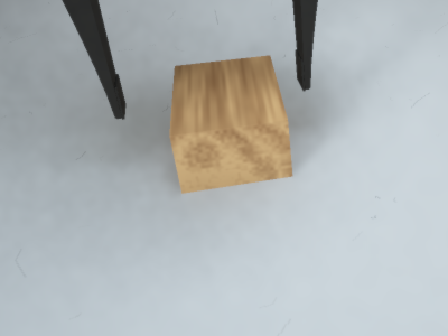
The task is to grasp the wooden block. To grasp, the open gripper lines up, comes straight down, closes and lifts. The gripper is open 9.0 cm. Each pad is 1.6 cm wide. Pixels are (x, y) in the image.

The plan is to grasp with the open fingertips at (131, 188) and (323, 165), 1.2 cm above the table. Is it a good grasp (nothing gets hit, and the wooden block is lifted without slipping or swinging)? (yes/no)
no
